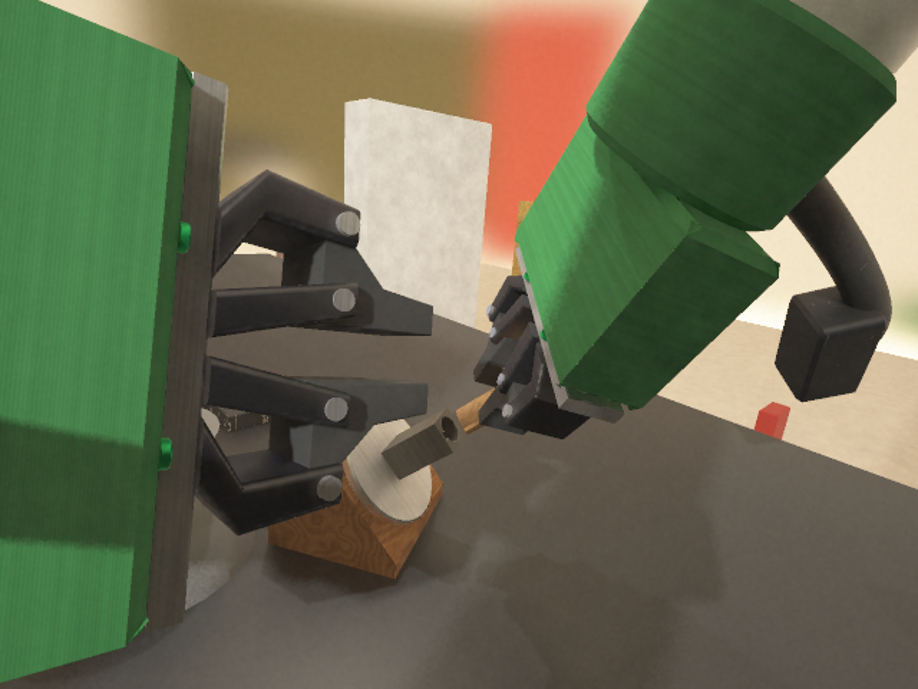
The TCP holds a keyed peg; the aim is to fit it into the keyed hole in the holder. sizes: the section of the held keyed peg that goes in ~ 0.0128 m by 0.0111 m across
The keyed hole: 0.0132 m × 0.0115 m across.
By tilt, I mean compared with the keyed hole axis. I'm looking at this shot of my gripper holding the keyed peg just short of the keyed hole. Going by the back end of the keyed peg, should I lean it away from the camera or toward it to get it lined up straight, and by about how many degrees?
Toward the camera, 8°
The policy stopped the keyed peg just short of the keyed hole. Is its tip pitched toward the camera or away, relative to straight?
Its tip is pitched toward the camera.
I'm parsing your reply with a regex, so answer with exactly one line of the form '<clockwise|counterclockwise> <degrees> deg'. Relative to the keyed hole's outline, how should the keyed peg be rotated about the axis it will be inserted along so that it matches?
clockwise 33 deg
